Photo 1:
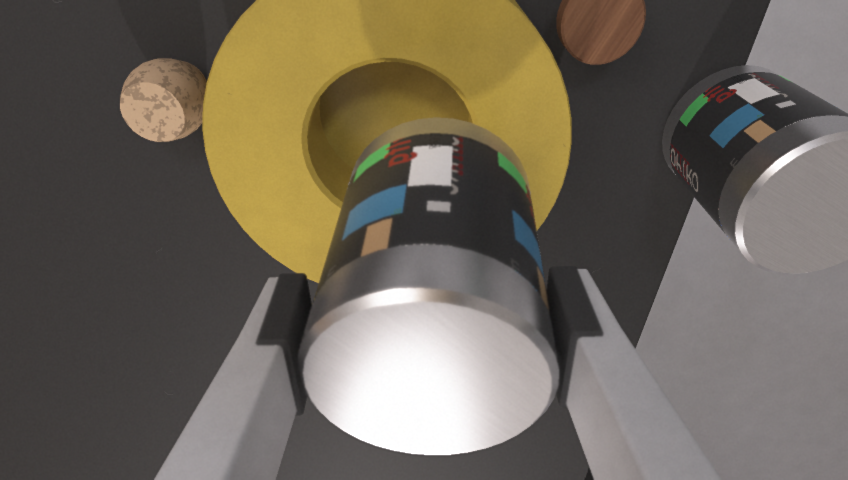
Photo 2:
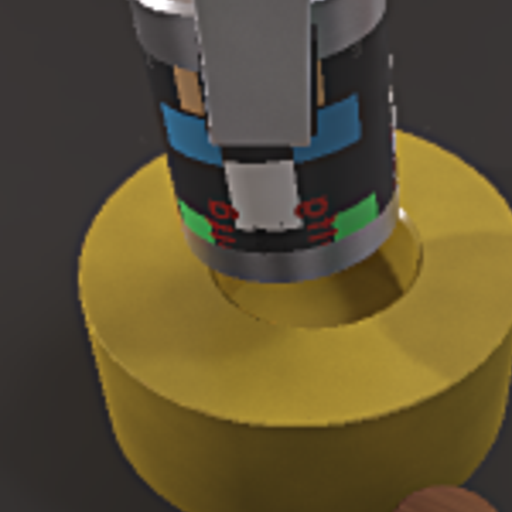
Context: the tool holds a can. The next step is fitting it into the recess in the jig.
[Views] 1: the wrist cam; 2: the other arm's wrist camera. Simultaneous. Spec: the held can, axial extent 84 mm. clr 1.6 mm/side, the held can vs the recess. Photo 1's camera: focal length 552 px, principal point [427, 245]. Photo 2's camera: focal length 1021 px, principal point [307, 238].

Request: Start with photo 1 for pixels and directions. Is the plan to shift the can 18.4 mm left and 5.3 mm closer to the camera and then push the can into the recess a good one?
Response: No. Tilt the can's rear end 4° right and 5° closer to the camera, pivoting on its leading end. Then make that move, and guide it straight in.
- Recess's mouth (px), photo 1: [391, 148]
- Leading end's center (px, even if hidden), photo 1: [439, 197]
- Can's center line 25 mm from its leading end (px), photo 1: [436, 239]
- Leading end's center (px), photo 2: [291, 217]
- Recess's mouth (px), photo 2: [315, 249]
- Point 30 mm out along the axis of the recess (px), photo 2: [313, 179]
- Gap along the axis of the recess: 30.1 mm
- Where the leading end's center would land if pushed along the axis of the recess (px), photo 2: [295, 287]
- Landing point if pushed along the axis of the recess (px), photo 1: [436, 161]
